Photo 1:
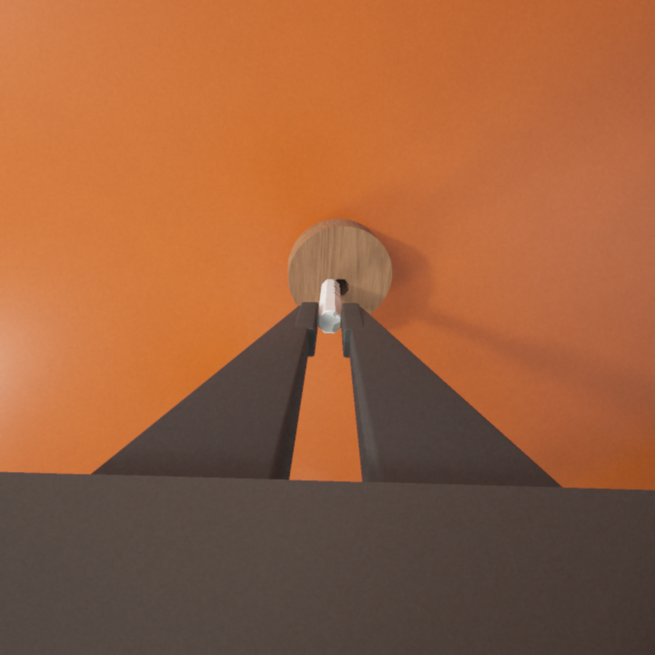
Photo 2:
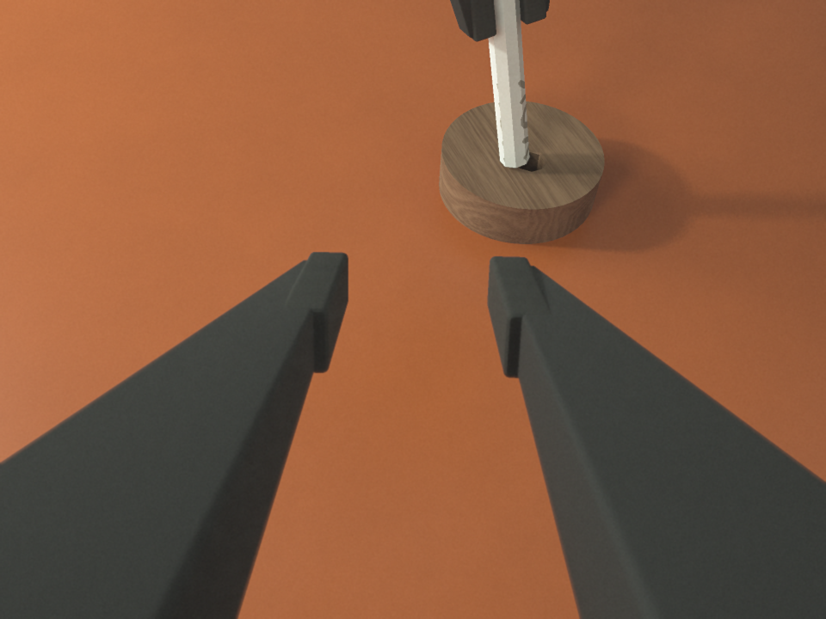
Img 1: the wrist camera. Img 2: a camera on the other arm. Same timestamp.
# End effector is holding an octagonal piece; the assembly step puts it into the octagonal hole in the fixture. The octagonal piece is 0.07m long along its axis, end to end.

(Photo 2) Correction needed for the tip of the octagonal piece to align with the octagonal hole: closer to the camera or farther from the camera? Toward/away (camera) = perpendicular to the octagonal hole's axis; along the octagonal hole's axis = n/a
Farther
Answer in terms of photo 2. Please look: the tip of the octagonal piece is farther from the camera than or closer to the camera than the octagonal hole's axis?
Closer
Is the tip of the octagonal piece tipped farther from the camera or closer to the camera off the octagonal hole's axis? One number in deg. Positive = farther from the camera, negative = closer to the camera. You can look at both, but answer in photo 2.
-5
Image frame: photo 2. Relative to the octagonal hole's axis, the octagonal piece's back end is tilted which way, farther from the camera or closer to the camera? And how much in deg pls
Farther, 5°
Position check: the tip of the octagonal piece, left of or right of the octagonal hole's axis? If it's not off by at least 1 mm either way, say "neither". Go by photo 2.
Left
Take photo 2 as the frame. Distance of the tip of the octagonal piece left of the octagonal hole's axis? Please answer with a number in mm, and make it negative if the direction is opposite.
5.9
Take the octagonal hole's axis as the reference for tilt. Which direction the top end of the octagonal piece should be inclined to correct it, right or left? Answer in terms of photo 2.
It should be inclined to the right.
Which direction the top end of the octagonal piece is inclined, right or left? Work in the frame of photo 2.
It is inclined to the left.
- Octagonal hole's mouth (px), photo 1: (340, 287)
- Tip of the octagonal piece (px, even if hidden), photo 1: (330, 287)
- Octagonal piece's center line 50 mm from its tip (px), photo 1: (330, 309)
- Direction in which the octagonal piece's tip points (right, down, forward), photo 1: [0.01, -0.33, 0.95]
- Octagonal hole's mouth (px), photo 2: (530, 160)
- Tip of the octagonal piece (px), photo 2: (514, 160)
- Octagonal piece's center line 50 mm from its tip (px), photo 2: (505, 43)
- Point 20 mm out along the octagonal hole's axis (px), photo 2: (538, 120)
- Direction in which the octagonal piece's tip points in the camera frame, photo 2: [0.16, 0.70, 0.70]
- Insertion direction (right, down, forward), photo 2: [-0.03, 0.61, 0.79]
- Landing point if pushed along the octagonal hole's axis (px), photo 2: (514, 163)
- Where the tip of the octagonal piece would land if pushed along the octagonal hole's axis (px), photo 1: (330, 286)
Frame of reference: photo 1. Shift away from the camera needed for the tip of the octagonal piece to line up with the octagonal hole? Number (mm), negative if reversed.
2.8
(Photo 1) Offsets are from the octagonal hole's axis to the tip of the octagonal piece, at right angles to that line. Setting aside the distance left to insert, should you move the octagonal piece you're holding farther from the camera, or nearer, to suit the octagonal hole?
Farther
